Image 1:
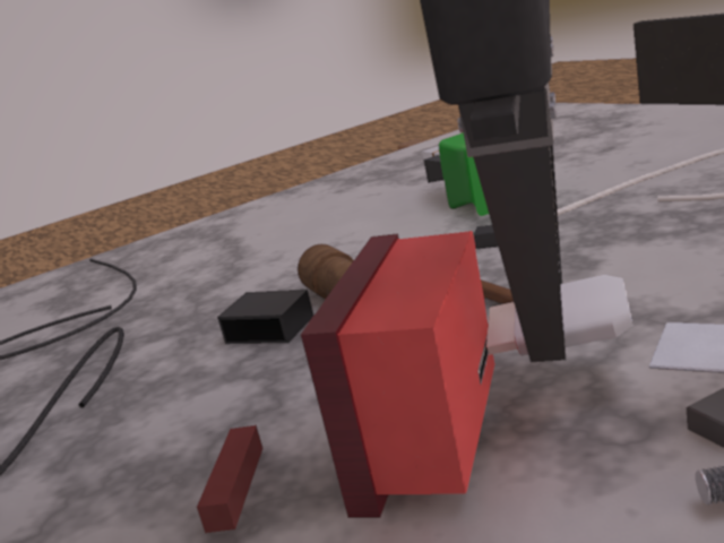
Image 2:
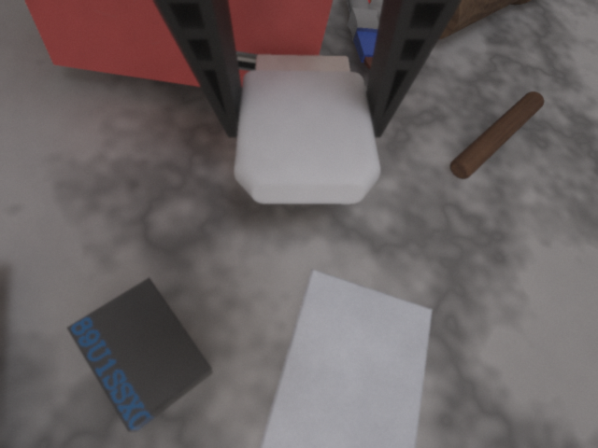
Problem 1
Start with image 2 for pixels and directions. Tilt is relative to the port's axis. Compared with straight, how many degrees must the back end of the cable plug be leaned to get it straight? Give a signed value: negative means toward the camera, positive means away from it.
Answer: +8°
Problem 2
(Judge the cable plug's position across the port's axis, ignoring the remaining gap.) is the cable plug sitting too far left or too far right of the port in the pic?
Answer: too far right
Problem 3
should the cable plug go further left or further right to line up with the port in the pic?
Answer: further left
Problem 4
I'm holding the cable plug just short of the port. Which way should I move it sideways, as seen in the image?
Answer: Left.
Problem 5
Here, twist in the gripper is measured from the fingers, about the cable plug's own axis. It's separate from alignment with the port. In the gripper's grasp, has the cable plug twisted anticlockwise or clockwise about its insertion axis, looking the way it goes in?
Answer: Clockwise
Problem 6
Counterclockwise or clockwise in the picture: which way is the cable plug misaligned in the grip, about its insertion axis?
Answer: clockwise
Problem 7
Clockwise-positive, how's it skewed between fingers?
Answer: +2°
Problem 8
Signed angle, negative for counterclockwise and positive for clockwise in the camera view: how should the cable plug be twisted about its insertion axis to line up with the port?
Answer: 8°
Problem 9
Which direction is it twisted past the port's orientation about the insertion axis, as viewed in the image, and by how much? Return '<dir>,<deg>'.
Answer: counterclockwise,8
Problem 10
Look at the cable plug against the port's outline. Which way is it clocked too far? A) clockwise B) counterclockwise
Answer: B
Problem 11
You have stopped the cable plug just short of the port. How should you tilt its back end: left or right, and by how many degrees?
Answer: Left, 2°
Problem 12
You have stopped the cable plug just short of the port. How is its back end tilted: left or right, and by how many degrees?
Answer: Right, 2°
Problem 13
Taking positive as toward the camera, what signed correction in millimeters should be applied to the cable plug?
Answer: -3.3 mm
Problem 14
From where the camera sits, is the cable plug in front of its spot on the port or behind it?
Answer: in front
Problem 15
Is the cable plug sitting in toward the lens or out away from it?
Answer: in
